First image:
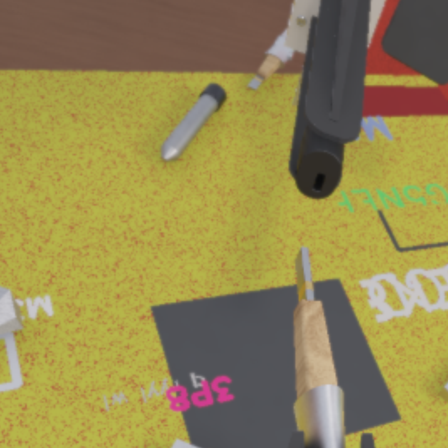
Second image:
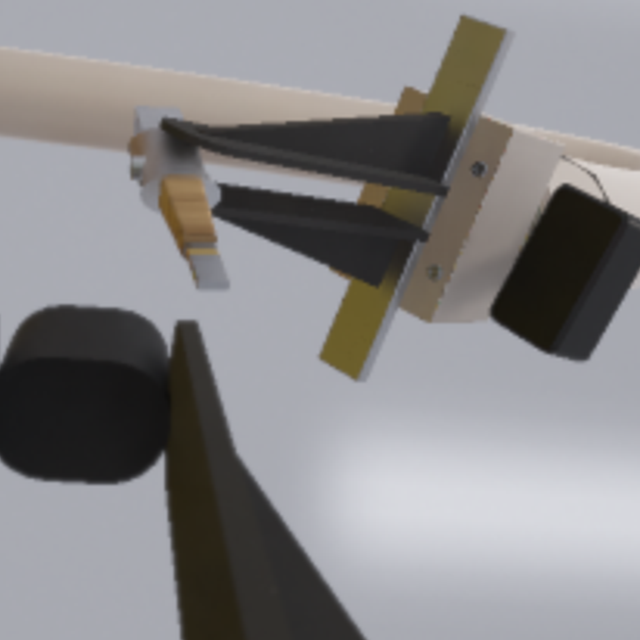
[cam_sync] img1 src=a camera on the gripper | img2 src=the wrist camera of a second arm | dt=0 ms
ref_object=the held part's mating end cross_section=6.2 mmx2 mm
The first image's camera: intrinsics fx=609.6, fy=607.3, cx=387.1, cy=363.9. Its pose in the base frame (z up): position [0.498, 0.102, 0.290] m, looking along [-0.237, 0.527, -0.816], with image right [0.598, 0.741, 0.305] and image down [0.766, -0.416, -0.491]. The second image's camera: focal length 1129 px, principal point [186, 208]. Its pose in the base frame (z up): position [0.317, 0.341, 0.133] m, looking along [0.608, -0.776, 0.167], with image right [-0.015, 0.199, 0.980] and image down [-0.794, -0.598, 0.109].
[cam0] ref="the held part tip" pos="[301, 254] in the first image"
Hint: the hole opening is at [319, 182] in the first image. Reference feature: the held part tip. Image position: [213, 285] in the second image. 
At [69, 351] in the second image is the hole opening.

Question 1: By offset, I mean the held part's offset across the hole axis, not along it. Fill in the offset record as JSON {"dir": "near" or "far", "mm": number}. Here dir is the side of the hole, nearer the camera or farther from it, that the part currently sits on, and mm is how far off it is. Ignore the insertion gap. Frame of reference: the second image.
{"dir": "far", "mm": 8}
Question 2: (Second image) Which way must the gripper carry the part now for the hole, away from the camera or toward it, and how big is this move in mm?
Toward the camera, 8 mm.
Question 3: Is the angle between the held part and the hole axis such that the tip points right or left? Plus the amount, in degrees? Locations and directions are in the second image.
right, 7.4 degrees
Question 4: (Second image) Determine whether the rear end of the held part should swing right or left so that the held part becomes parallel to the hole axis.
right
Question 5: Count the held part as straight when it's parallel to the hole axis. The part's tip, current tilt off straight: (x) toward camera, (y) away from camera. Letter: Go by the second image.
y
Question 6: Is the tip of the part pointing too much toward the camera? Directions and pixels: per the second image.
No
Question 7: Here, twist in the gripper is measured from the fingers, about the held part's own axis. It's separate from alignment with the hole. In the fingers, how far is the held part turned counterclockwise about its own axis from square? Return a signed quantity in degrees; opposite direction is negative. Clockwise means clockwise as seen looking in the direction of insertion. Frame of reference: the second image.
-18.2
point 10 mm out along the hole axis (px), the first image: [317, 200]
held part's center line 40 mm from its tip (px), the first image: [317, 400]
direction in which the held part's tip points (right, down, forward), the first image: [-0.15, -0.89, 0.43]
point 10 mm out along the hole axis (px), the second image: [75, 327]
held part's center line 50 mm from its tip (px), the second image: [174, 177]
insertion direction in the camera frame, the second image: [0.02, 0.20, -0.98]
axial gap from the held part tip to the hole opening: 61 mm
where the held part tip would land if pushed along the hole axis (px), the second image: [236, 415]
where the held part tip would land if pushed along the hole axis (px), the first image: [317, 121]
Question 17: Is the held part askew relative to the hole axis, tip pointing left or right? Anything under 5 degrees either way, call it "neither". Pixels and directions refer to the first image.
left
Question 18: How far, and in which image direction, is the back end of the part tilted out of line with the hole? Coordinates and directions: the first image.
10.6° to the right
